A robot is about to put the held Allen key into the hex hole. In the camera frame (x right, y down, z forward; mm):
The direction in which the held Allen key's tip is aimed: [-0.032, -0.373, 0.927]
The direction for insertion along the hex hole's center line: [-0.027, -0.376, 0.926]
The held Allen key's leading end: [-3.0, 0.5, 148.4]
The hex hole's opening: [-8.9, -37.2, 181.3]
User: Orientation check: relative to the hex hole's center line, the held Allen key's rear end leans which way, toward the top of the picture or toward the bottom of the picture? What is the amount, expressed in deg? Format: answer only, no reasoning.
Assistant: 0°
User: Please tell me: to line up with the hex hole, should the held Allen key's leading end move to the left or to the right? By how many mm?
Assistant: 4.7 mm left
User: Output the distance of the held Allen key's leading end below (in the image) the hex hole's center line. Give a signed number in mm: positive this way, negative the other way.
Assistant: 22.6
